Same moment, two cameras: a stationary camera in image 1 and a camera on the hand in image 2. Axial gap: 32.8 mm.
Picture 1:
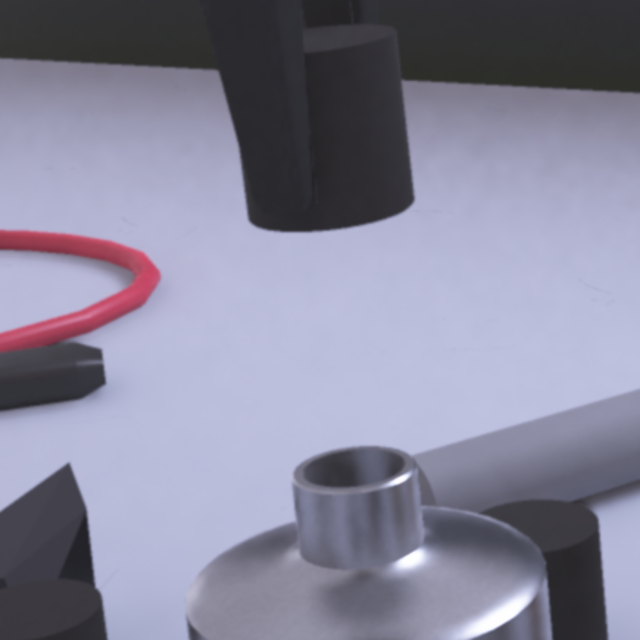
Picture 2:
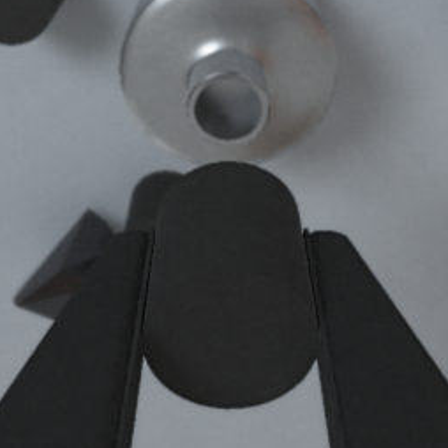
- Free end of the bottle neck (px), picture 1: (353, 467)
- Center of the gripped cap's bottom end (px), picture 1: (331, 210)
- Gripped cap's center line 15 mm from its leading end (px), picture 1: (317, 88)
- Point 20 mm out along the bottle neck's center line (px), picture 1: (337, 312)
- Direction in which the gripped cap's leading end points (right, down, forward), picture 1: [0.11, 0.98, 0.19]
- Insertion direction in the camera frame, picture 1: [0.10, 0.98, 0.19]
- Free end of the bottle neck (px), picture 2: (228, 110)
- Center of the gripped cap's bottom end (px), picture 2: (228, 221)
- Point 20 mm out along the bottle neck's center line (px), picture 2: (228, 172)
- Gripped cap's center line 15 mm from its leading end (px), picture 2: (230, 302)
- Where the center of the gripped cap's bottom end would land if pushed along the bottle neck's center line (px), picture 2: (228, 107)
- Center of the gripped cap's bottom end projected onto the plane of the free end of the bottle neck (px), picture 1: (358, 468)

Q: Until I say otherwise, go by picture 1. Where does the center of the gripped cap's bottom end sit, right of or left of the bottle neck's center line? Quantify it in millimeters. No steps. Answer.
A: 0.6 mm right

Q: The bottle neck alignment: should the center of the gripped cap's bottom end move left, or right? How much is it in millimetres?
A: 0.6 mm left
